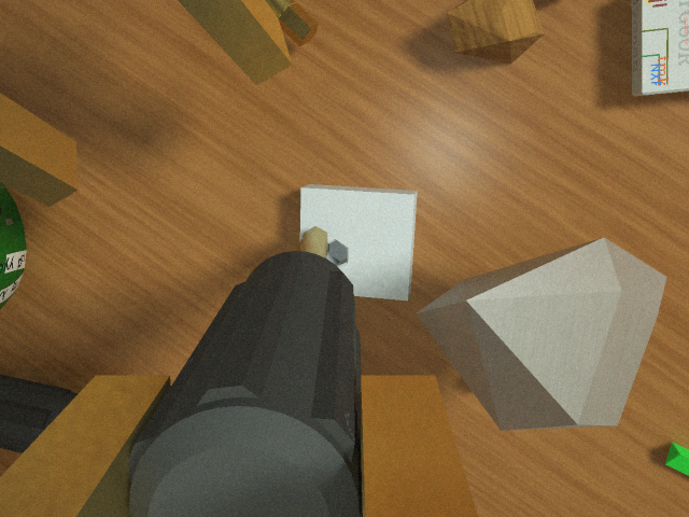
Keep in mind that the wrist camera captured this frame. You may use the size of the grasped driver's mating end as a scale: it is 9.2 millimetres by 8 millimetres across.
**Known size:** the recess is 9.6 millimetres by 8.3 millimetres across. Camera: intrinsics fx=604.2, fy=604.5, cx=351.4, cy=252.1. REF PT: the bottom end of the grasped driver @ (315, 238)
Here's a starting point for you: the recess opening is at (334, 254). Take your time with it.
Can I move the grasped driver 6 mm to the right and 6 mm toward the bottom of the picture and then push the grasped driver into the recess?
Not yet. Swing the grasped driver's back end 10° to the left, pivoting on its tip. Twist it 2° clockwise, as seen from its back end. Then make that move, and push it straight in.
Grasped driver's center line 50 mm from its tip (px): (304, 281)
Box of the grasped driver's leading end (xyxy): [305, 228, 326, 249]
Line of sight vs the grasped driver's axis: 13°
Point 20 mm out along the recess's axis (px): (321, 268)
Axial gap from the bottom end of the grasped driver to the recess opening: 4 mm
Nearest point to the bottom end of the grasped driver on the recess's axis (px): (332, 257)
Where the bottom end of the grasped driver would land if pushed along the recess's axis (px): (318, 236)
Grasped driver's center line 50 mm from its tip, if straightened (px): (270, 274)
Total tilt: 10°
